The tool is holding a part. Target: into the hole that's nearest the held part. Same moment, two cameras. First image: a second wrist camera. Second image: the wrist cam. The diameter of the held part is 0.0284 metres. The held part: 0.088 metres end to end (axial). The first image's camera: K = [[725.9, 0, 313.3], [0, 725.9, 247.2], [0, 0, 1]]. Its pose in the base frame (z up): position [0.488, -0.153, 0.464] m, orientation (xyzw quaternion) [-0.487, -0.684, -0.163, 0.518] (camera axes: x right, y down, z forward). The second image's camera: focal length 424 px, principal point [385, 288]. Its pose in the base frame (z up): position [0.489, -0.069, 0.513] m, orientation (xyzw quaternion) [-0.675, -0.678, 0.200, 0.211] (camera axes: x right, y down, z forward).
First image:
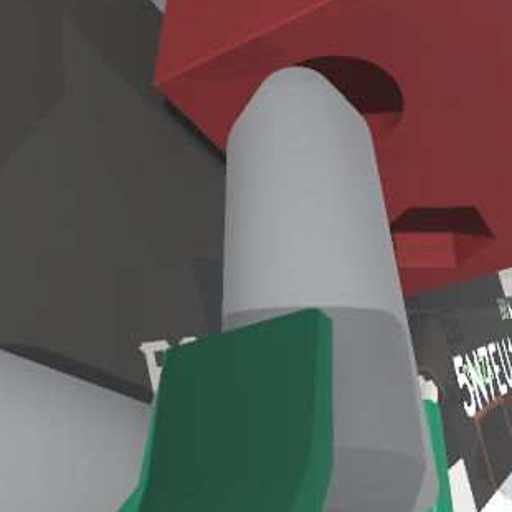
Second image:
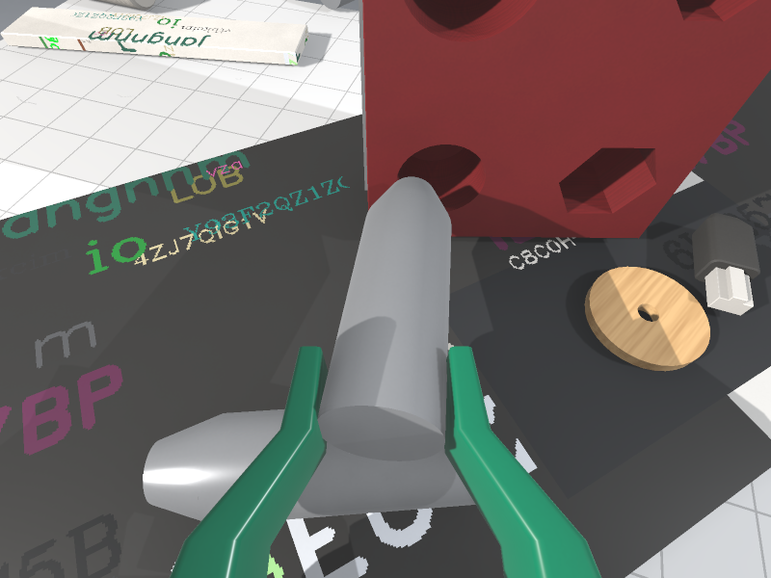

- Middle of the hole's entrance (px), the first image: [333, 109]
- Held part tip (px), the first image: [295, 100]
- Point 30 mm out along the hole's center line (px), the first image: [337, 219]
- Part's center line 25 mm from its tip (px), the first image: [302, 178]
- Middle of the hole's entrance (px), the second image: [440, 181]
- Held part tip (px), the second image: [412, 196]
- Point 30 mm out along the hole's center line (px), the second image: [447, 247]
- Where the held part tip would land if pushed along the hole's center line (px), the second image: [411, 189]
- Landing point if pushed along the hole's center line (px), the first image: [295, 87]
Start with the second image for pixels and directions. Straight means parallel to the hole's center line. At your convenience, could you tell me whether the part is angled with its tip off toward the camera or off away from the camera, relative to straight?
Away
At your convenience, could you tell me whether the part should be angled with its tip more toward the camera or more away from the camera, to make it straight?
Toward
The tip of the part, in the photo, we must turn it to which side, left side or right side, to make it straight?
left
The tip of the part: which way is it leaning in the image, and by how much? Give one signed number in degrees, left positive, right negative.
-6°
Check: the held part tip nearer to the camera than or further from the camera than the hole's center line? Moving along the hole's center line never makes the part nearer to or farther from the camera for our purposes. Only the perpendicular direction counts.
Further
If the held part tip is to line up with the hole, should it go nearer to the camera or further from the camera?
Nearer
